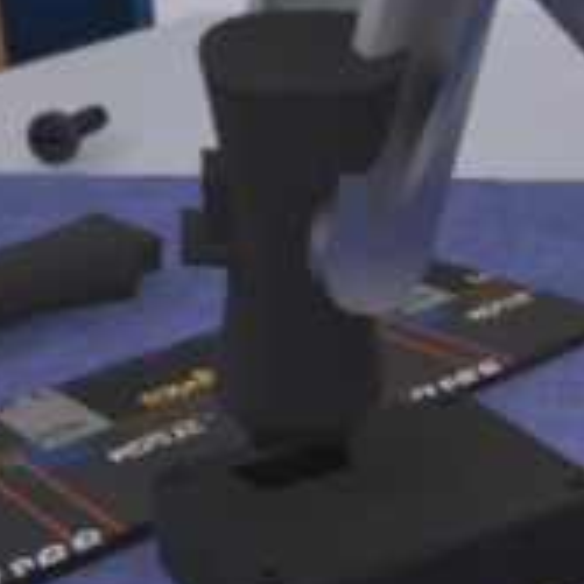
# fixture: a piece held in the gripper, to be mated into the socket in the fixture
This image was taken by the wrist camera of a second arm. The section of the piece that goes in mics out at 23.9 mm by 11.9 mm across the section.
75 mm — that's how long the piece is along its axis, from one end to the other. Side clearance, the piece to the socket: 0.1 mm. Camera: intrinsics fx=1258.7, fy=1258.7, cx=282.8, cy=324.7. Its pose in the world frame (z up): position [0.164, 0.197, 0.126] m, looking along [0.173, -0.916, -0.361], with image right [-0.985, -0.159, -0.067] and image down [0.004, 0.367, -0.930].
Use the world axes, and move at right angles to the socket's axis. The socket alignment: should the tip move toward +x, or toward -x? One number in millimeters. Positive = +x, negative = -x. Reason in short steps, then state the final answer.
Move to the right ≈ -0.7 mm, along [-0.98, -0.18, 0.00]
Move away from the viewer ≈ 0.6 mm, along [0.18, -0.98, 0.00]
x: -0.7 × -0.98 + 0.6 × 0.18 = 0.8 mm
=> 0.8

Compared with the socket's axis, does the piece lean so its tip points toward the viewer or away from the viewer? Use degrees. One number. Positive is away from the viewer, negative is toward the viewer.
18

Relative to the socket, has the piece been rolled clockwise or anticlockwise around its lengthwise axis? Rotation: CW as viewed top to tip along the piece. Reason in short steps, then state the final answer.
Across its tip, its midline runs from [236, 429] to [358, 422]
Matched to the socket, that would run from [242, 444] to [351, 407]
So it's rolled about 21° clockwise
=> Clockwise

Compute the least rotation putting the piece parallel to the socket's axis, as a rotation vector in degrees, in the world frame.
[18, 7, 0]

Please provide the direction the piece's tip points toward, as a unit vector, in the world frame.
[0.12, -0.30, -0.95]

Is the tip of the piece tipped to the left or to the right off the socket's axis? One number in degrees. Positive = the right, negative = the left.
-3

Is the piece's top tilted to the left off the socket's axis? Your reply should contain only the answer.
No

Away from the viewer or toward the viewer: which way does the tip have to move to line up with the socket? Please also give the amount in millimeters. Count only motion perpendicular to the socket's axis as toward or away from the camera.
0.6 mm away
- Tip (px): [297, 426]
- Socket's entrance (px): [296, 465]
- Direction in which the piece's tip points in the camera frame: [0.00, 0.77, 0.64]
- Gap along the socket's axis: 8.3 mm
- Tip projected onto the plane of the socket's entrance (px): [300, 466]
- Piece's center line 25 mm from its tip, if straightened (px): [288, 297]
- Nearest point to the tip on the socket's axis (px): [293, 424]
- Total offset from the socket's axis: 0.9 mm
